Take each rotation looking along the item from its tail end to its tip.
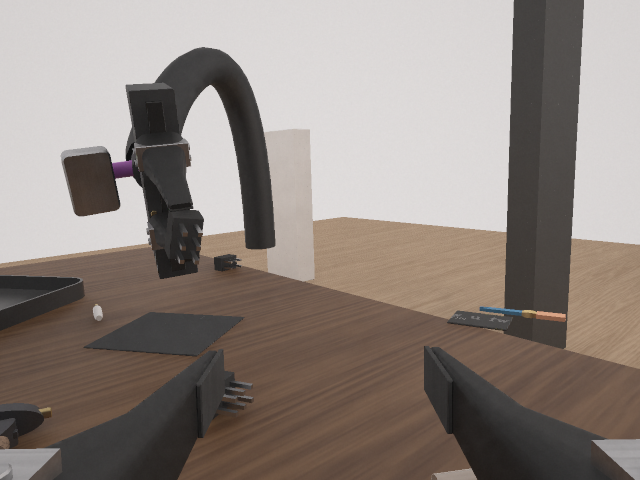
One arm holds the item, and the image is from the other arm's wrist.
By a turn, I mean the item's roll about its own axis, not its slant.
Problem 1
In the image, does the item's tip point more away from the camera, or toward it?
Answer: Toward
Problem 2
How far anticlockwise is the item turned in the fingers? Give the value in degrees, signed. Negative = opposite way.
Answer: 13
